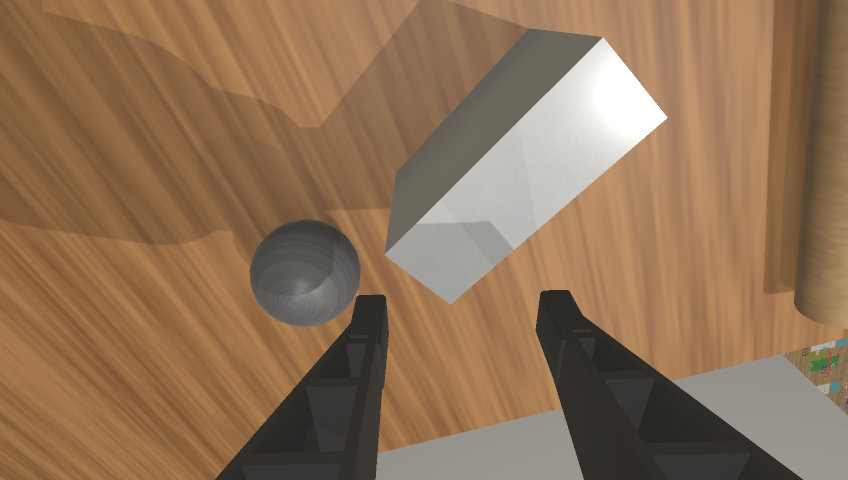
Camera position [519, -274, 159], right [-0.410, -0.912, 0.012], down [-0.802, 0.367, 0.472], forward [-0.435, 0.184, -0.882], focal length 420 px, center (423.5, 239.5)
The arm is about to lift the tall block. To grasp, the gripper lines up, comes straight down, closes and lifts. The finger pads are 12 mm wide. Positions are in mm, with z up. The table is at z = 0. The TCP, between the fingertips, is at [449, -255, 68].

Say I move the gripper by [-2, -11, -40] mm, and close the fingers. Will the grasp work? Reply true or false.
false

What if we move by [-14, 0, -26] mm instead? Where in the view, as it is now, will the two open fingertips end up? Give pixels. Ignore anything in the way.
[411, 298] and [530, 295]

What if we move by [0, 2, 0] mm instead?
[382, 317] and [531, 313]
